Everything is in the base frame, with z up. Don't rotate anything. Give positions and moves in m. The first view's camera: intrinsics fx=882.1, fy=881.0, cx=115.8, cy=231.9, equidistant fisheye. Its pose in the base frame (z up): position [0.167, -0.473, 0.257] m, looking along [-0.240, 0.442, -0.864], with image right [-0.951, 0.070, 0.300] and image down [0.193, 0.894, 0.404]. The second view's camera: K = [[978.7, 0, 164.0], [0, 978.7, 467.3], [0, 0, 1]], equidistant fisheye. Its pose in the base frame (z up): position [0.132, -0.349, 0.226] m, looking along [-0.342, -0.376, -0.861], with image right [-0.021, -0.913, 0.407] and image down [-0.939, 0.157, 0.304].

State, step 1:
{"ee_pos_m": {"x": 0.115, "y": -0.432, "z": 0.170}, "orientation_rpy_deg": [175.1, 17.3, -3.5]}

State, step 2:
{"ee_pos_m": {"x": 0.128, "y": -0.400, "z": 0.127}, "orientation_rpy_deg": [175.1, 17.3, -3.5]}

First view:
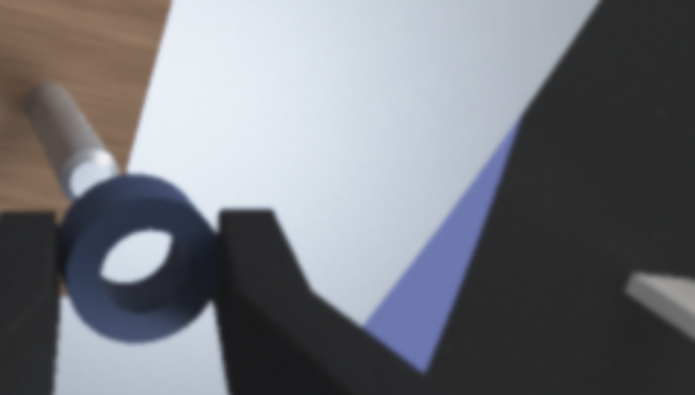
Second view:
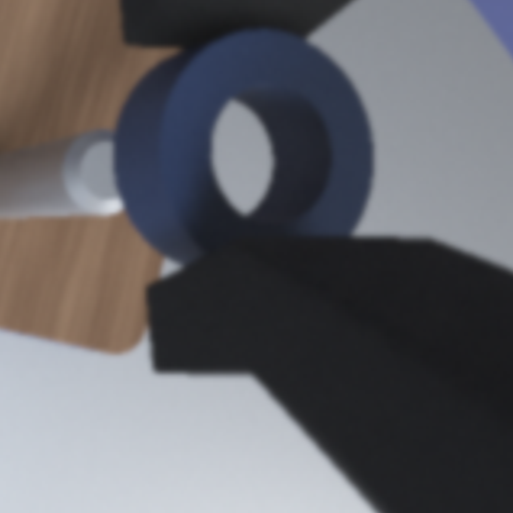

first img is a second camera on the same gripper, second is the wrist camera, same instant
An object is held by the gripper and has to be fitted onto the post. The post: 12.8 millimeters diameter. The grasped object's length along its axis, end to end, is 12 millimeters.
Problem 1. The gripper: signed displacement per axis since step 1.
{"x": 0.013, "y": 0.032, "z": -0.043}
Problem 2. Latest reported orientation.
[175.1, 17.3, -3.5]
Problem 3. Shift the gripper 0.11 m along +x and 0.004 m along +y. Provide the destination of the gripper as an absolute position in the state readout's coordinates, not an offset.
{"x": 0.238, "y": -0.396, "z": 0.127}
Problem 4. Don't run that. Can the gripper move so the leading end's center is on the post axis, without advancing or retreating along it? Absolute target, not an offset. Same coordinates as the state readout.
{"x": 0.128, "y": -0.400, "z": 0.127}
